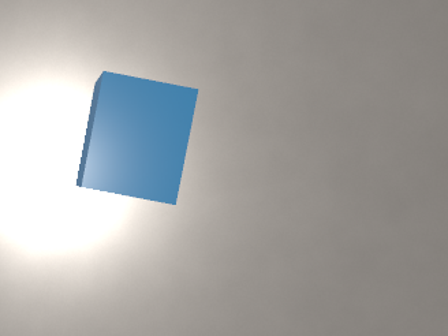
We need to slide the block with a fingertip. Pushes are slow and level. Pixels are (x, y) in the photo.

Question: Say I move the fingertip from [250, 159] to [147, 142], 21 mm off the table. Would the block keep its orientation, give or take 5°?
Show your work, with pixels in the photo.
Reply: In the photo, it goes mostly left.
The center of mass is at [133, 140].
The push's line passes through the center of mass.
Pushing left, through the center of mass, slides it with almost no turn.
Answer: Yes.
